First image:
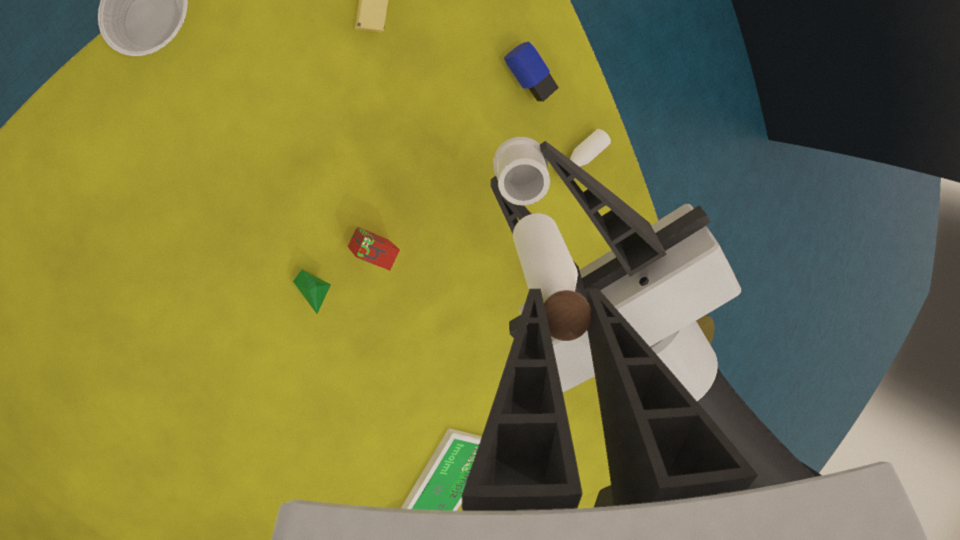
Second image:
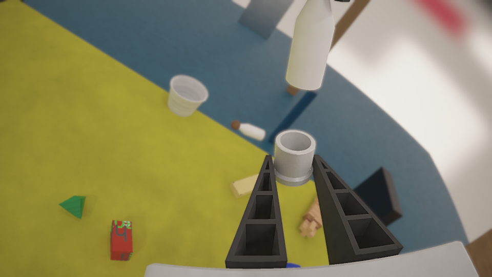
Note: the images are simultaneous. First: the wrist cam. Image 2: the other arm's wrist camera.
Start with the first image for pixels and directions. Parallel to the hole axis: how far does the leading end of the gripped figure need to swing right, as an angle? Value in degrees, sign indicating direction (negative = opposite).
6

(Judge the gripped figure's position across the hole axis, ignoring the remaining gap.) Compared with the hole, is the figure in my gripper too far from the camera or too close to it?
It's too far from the camera.

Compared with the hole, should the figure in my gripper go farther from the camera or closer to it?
It should go closer to the camera.

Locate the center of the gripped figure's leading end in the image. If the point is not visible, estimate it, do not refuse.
(535, 232)

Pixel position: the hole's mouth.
(524, 182)

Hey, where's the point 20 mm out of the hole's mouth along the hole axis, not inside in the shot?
(527, 204)

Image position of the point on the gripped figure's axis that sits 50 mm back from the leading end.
(569, 323)

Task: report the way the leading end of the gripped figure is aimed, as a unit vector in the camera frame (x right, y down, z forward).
[-0.11, -0.57, 0.81]

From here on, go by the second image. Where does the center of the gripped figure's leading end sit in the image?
(303, 82)

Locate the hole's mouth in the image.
(295, 141)

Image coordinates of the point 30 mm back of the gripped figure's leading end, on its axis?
(316, 18)

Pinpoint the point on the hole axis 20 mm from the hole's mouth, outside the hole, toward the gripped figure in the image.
(299, 108)

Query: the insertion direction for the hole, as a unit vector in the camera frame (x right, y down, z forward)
[0.00, 0.81, 0.59]

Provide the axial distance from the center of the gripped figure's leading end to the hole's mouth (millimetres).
36 mm

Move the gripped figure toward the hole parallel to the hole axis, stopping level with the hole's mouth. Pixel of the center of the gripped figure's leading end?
(295, 144)

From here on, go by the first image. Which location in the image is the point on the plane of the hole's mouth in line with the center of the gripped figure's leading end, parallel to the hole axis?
(527, 189)
